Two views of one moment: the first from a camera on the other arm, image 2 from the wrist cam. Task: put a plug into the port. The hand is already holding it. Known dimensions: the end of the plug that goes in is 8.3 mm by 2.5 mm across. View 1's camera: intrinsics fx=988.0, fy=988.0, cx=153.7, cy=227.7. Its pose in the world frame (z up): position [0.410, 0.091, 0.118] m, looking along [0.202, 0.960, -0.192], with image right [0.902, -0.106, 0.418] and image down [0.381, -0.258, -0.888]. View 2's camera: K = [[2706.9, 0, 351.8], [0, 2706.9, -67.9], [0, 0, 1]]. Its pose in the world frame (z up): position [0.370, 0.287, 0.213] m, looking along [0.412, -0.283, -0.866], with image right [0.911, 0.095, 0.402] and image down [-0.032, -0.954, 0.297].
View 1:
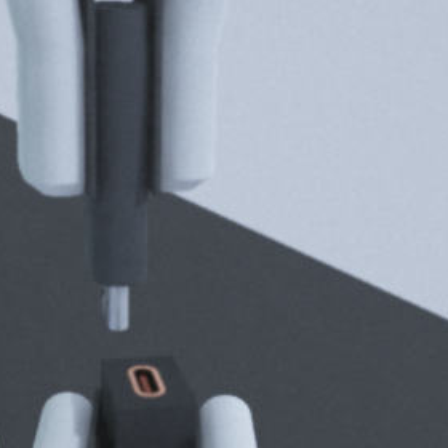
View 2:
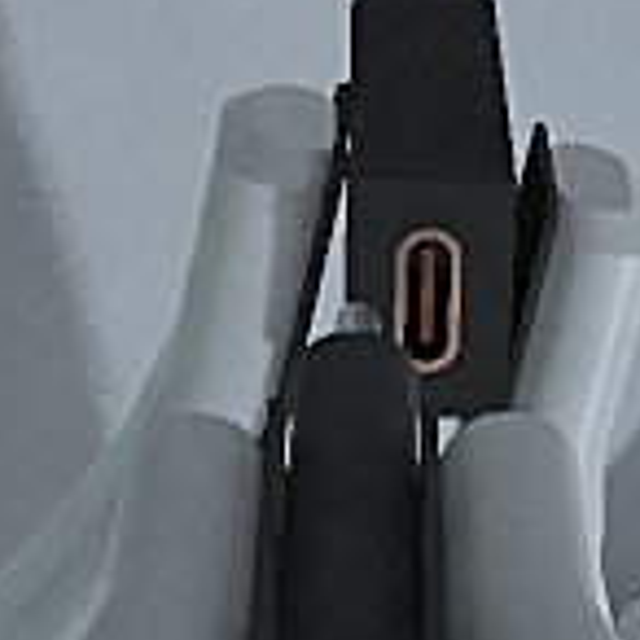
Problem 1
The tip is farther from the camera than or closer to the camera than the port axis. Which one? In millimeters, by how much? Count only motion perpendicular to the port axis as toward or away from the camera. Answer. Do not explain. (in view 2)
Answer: closer, 0.4 mm
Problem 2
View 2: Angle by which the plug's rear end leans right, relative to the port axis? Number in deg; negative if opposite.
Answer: 0
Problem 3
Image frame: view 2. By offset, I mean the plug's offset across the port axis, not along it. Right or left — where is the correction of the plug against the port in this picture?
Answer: Right
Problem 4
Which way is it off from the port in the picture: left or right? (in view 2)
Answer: Left
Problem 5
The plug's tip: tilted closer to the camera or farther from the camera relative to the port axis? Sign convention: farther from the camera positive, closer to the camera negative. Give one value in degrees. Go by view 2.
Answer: -3
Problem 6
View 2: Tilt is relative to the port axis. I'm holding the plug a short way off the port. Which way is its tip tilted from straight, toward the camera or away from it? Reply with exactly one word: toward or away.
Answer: toward
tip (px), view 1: (114, 319)
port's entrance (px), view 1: (146, 381)
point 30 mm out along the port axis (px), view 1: (148, 168)
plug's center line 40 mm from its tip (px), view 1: (116, 19)
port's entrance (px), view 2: (427, 300)
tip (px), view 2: (357, 360)
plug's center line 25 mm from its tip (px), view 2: (352, 600)
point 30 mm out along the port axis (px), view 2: (437, 543)
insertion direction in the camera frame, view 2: [0.01, -0.30, 0.95]
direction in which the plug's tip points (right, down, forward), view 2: [0.01, -0.35, 0.94]
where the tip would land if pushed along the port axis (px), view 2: (358, 295)
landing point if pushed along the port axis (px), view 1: (114, 382)
